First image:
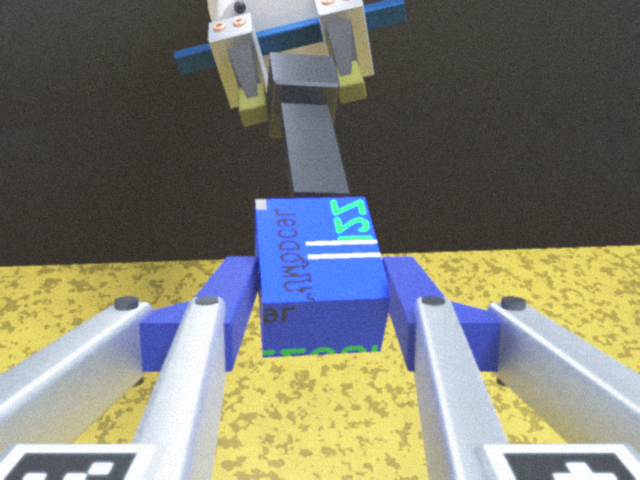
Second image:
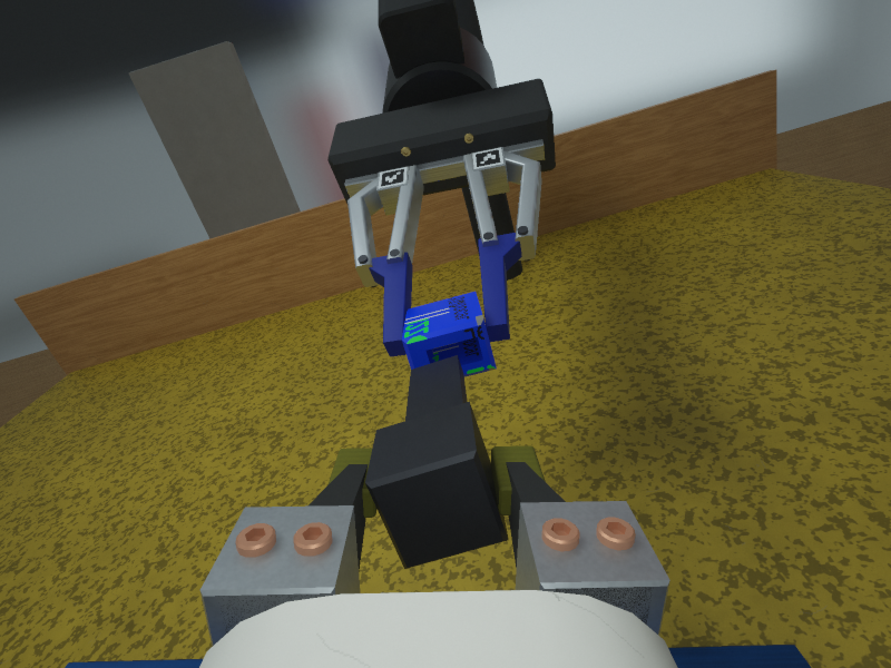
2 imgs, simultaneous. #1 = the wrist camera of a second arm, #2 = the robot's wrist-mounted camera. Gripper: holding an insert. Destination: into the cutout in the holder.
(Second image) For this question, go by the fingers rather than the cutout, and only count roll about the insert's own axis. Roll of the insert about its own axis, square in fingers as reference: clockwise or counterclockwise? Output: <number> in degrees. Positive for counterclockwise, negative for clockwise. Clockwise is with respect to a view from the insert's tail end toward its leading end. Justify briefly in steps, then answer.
Across its leading end, its midline runs from (414, 378) to (460, 363)
Square in the fingers, that would run from (412, 371) to (461, 370)
So it's rolled about 18° counterclockwise
So: 18
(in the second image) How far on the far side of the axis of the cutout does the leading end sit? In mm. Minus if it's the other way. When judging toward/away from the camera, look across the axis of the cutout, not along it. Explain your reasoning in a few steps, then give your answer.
The second image: leading end at (437, 371), cutout at (454, 355)
The first image: leading end at (320, 201), cutout at (301, 223)
Let g be the gap along the axis, d the offset away from the second image's camera, and s the offset to the right in the second image
s ≈ -6.4 mm
In the second image it looks 4.7 mm out along the axis: 0.37 g + 0.93 d + 0.04 s = 4.7
In the first image it looks 5.5 mm out along the axis: 0.66 g - 0.75 d - 0.04 s = 5.5
Solving: g = 9.6 mm, d = 1.5 mm
So: 1.5
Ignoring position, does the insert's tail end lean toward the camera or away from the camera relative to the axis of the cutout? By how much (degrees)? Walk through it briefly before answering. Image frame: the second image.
Leading end at (437, 371)
50 mm back along its center line: (438, 453)
If it were straight, that would be at (438, 453)
The difference has a component of 0.0 px toward the camera
At about 3.56 px/mm, that's 0.0 / 3.56 = 0.0 mm
Its tail end leans asin(0.0 / 50) = 0° that way
So: 0°
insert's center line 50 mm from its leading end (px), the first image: (303, 112)
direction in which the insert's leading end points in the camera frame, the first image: [0.12, 0.67, -0.74]
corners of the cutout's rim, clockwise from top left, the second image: (425, 350), (477, 337), (483, 359), (432, 372)
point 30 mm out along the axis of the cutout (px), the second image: (458, 392)
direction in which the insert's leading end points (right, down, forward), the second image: [-0.03, -0.33, 0.94]
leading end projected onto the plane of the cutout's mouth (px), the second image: (437, 360)
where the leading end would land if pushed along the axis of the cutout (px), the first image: (324, 222)
